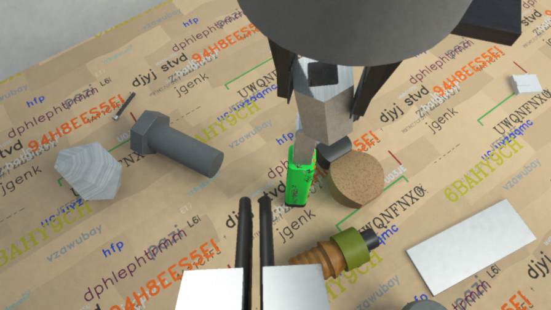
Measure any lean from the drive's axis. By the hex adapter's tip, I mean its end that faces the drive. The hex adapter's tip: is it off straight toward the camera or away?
Away, by 2°.
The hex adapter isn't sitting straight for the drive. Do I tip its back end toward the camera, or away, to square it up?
Away
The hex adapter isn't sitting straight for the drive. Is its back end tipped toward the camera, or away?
Toward
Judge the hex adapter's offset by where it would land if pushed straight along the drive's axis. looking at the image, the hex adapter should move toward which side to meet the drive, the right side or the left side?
the left side
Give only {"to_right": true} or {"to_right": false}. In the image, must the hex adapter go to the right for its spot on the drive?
{"to_right": false}
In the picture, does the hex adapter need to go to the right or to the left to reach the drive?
It needs to go to the left.
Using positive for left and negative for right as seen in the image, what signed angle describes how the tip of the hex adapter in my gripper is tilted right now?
-10°
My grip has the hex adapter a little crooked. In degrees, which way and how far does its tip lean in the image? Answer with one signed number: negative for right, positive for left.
-10°
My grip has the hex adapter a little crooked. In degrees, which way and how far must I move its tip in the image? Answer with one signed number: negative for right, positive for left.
10°
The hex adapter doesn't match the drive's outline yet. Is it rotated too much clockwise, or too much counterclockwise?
It's rotated too much counterclockwise.
